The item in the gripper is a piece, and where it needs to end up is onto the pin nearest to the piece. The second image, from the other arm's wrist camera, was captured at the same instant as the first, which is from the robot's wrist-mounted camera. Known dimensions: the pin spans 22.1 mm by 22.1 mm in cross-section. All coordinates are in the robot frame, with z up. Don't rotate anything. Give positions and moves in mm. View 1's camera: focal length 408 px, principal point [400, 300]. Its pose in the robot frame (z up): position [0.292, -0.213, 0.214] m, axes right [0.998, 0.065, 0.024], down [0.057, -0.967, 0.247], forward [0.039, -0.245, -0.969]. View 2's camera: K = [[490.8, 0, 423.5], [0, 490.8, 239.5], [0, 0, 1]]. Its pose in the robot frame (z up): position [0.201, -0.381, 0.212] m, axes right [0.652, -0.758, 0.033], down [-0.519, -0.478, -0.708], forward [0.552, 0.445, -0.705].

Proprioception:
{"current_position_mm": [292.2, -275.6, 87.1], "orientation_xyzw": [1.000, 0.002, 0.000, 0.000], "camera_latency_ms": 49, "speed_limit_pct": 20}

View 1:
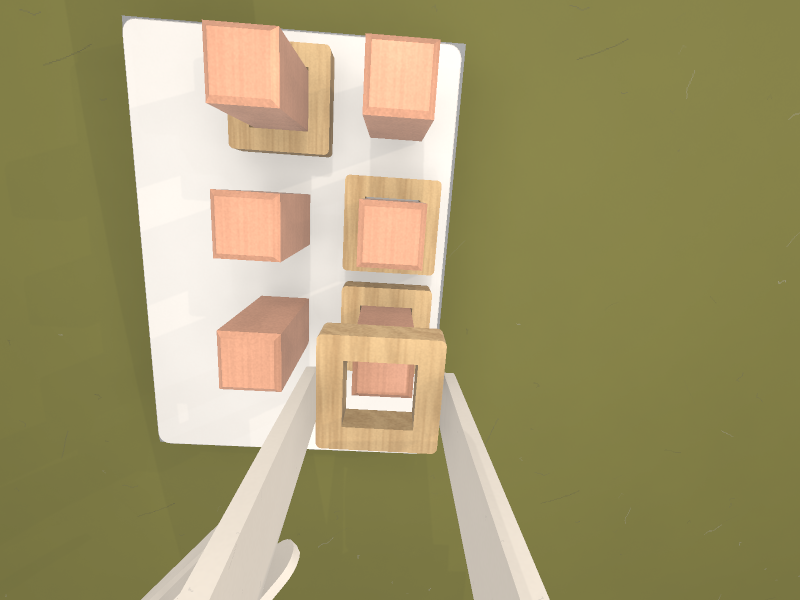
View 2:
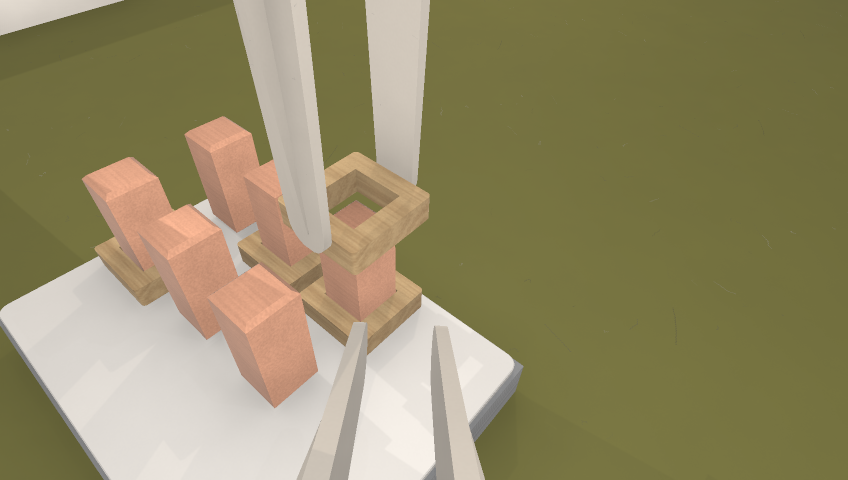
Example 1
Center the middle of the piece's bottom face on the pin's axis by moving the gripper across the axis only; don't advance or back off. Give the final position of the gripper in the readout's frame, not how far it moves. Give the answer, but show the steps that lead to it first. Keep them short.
Now at [292.2, -275.6, 87.1]
Move by [0.8, 2.2, 0.0]
x: 292.2 + 0.8 = 293.0
y: -275.6 + 2.2 = -273.4
z: 87.1 + 0.0 = 87.1
So: [293.0, -273.4, 87.1]

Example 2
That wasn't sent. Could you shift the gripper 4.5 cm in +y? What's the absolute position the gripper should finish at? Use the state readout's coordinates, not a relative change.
[292.2, -230.6, 87.1]
